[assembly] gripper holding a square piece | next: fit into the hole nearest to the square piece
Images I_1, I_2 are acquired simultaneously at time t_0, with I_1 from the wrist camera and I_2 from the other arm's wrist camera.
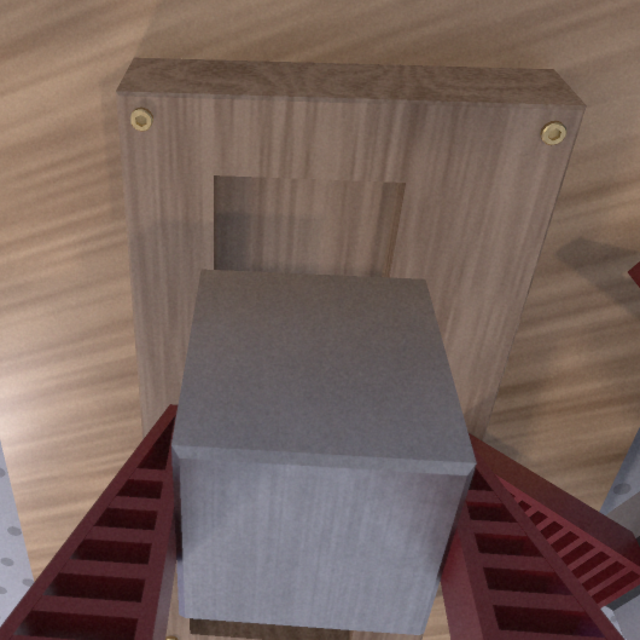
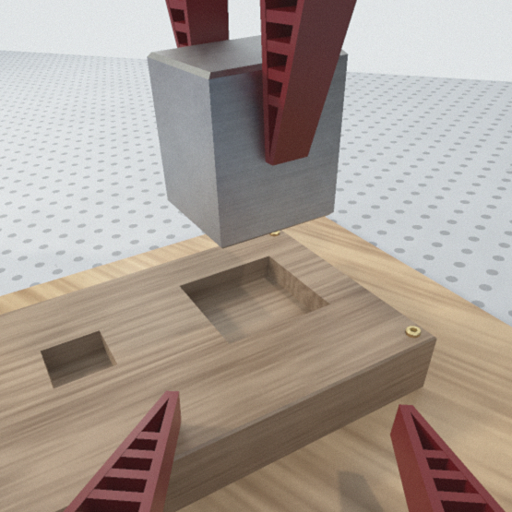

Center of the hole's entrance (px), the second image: (251, 294)
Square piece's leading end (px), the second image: (246, 209)
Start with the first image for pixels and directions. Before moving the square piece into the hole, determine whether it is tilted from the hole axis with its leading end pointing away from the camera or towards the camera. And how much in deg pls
0.0°
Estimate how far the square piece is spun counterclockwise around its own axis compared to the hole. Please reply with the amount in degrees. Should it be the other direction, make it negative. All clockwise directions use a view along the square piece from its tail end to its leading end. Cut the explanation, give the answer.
0.0
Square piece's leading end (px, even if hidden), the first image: (303, 356)
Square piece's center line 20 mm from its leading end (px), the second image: (244, 149)
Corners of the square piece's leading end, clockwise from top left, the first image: (208, 271), (416, 280), (387, 430), (208, 420)
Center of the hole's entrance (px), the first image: (302, 260)
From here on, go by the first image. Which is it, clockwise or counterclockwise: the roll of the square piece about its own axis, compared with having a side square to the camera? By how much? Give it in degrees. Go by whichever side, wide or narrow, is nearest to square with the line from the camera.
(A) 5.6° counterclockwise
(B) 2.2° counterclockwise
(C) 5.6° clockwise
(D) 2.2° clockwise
C
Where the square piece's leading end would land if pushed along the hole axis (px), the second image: (250, 295)
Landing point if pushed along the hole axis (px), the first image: (301, 262)
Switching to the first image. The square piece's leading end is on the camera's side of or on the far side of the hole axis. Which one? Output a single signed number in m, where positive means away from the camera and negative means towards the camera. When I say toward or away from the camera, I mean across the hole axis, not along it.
+0.001
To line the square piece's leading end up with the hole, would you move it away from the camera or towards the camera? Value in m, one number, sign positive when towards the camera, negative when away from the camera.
+0.001
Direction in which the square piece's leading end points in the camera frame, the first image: [0.08, -0.59, 0.80]
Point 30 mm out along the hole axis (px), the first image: (304, 337)
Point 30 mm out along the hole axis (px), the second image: (249, 223)
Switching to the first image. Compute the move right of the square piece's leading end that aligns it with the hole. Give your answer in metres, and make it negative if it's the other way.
0.000
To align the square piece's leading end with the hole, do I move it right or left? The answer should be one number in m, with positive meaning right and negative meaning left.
0.000
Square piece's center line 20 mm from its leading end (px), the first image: (306, 427)
